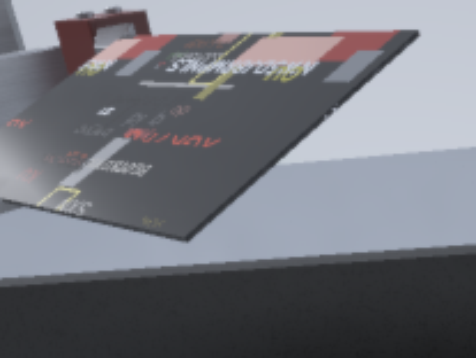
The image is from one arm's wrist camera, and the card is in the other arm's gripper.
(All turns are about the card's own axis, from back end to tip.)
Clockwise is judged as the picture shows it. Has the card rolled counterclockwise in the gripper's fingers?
Yes
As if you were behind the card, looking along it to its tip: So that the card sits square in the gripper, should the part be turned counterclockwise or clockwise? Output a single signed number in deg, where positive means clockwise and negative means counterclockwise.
-19
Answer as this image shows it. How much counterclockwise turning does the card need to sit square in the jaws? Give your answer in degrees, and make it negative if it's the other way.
-19
